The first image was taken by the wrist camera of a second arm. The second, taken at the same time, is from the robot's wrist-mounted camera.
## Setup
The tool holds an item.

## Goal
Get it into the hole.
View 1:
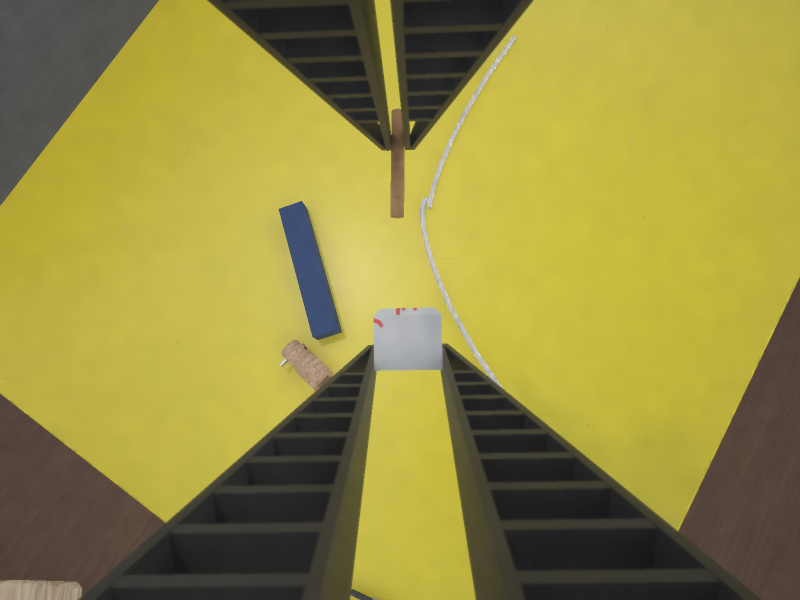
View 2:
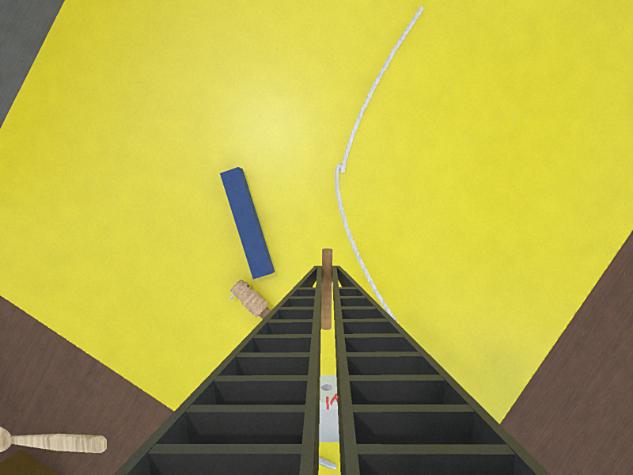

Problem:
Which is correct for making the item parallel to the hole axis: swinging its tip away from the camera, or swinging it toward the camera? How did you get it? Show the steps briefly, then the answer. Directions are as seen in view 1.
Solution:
Tip at (397, 216)
30 mm back along its center line: (398, 120)
If it were straight, that would be at (395, 118)
The difference has a component of 1.8 px away from the camera
At about 1.28 px/mm, that's 1.8 / 1.28 = 1.4 mm
Its back end leans asin(1.4 / 30) = 3° that way, so its tip points toward the camera
Answer: away
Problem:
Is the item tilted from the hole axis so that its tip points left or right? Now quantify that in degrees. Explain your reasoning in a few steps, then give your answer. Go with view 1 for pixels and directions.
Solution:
Tip at (397, 216)
30 mm back along its center line: (398, 120)
If it were straight, that would be at (395, 118)
The difference has a component of 2.7 px right
At about 3.26 px/mm, that's 2.7 / 3.26 = 0.8 mm
Its back end leans asin(0.8 / 30) = 2° that way, so its tip points left
Answer: left, 2°
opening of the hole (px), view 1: (398, 308)
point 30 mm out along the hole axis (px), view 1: (396, 209)
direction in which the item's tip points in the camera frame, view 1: [-0.01, 1.00, -0.07]
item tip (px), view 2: (326, 327)
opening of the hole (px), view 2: (326, 387)
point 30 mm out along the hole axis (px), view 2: (325, 322)
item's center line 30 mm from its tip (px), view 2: (327, 256)
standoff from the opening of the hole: 27.9 mm
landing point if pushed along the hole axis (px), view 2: (327, 387)
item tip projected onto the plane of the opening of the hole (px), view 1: (398, 308)
